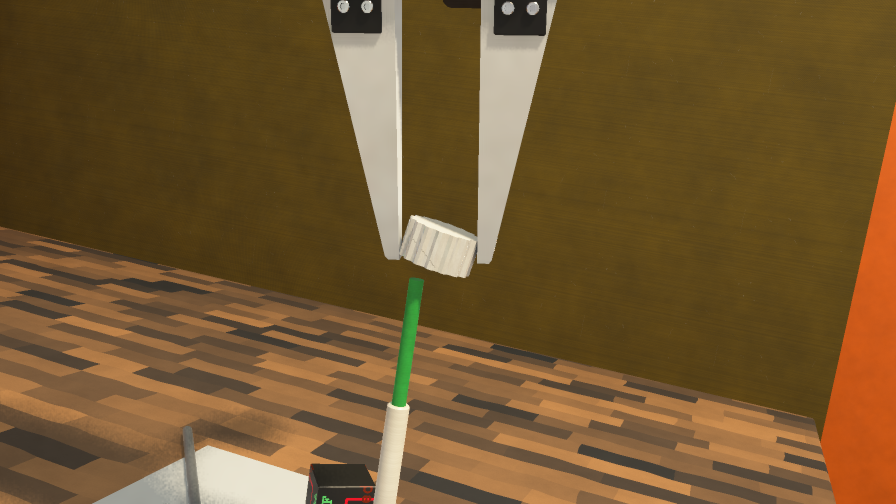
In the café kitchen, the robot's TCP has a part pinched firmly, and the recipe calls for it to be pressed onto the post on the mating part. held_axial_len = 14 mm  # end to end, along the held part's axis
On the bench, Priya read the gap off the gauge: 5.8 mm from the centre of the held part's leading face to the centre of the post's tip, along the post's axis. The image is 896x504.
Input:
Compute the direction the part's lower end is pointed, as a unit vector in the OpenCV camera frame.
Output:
[-0.33, 0.93, 0.16]
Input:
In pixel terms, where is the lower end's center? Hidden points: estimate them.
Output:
[433, 263]
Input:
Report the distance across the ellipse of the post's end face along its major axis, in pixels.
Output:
15 px
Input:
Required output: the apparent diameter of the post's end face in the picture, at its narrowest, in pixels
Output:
3 px
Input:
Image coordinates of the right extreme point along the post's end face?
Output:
[424, 280]
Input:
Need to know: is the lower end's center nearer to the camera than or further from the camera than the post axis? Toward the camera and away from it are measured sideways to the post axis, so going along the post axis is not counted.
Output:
further
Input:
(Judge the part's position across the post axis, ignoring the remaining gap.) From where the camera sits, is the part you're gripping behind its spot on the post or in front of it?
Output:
Behind
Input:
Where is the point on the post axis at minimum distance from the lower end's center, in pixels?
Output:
[418, 263]
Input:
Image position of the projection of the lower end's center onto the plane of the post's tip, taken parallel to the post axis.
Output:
[431, 279]
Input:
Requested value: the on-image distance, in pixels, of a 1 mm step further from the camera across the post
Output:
0.5
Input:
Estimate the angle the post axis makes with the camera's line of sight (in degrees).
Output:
79°
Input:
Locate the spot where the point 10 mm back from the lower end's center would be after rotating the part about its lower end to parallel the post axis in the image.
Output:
[437, 237]
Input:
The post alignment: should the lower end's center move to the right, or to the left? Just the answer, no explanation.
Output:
left
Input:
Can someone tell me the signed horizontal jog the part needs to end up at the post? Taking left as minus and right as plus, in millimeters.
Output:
-5.3 mm
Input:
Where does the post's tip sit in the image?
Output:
[416, 279]
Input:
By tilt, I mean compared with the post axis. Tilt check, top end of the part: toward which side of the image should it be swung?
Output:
Left
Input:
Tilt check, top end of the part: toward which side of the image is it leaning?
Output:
Right
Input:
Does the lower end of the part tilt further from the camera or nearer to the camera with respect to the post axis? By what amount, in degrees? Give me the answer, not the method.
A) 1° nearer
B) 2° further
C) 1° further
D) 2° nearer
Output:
B
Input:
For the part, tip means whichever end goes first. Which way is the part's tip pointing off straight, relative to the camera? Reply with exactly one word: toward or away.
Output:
away
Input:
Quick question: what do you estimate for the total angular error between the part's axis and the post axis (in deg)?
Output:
11°
